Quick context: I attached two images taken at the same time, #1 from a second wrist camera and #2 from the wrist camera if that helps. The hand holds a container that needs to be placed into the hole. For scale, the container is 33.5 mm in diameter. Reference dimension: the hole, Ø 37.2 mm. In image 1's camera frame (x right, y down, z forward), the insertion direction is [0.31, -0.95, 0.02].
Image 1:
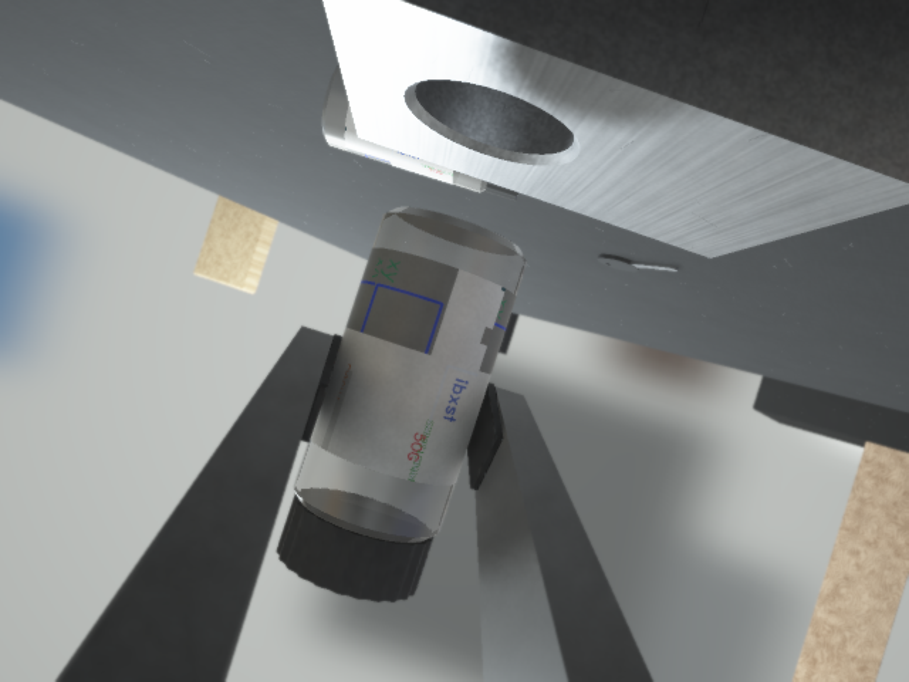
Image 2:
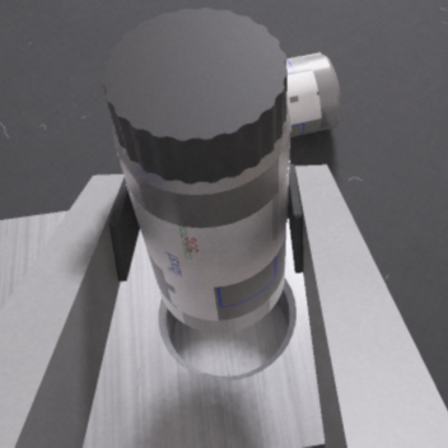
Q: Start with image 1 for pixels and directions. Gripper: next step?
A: It's lined up and straight, so push it straight in.
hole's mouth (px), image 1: x=491, y=127
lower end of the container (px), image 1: x=457, y=232
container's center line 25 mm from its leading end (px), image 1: x=422, y=339
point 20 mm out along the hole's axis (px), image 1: x=463, y=211
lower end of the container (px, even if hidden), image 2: x=222, y=275
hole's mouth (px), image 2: x=227, y=311
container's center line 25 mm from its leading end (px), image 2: x=215, y=226
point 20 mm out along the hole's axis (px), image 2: x=223, y=280
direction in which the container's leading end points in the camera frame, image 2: [0.01, 0.61, 0.79]
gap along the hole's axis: 25.1 mm
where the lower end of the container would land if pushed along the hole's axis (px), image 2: x=227, y=314
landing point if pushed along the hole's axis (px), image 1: x=492, y=125

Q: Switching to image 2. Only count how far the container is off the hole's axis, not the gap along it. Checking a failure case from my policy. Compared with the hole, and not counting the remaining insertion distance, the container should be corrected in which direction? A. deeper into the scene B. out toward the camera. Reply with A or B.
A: A

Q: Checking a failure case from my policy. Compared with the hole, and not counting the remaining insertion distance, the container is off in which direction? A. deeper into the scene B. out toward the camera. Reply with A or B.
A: B
